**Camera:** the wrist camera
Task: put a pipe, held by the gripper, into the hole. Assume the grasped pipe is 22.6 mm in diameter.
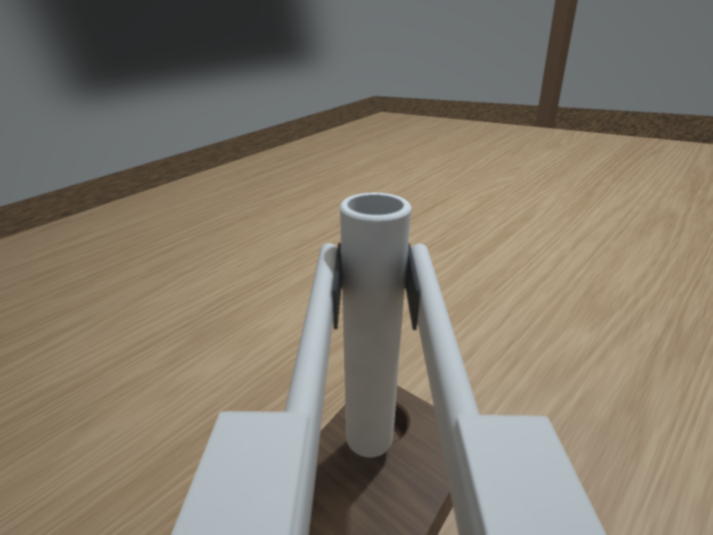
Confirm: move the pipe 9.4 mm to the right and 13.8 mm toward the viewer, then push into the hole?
Not yet. That move goes the wrong way. Swing the pipe's upper end 6° to the left and 3° toward the viewer, pivoting on its tip. Shift the pipe 9.4 mm to the right and 13.8 mm away from the viewer. Then guide it straight in.
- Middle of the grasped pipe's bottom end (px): [369, 434]
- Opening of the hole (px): [386, 420]
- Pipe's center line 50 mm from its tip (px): [371, 359]
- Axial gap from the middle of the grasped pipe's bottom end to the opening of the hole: 11.8 mm
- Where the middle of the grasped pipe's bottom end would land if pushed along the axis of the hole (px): [371, 448]
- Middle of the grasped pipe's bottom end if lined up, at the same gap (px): [384, 407]
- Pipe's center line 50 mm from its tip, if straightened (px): [358, 365]
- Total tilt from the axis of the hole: 7°
